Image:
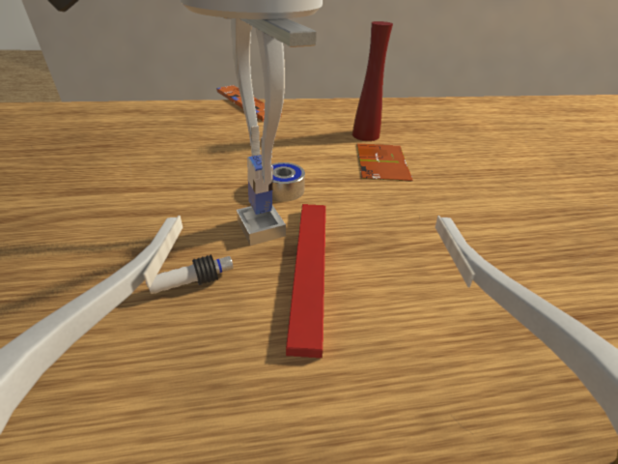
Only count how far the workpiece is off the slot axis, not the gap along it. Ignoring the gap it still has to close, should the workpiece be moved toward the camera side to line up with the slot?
Yes

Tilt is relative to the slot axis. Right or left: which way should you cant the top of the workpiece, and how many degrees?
Left, 2 degrees

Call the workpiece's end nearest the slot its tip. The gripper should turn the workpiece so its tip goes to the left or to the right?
So the tip goes to the right.

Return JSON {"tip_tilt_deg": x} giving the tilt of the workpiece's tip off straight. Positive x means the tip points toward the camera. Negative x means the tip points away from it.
{"tip_tilt_deg": -7}
